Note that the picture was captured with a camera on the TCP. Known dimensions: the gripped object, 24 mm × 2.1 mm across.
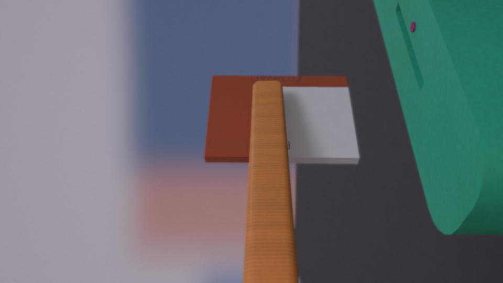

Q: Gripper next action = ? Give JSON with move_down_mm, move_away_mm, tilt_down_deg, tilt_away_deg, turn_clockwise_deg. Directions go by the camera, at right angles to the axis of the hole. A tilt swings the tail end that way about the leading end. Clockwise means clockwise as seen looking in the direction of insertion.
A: {"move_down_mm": -15.5, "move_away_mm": -9.4, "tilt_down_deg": 0, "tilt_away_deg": -1, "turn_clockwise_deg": 0}
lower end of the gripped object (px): (352, 117)
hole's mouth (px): (408, 43)
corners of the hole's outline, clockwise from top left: (398, 1), (424, 82), (420, 91), (395, 11)
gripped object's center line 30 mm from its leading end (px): (217, 116)
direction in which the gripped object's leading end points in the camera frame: [1.00, 0.01, -0.01]
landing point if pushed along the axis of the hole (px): (390, 117)
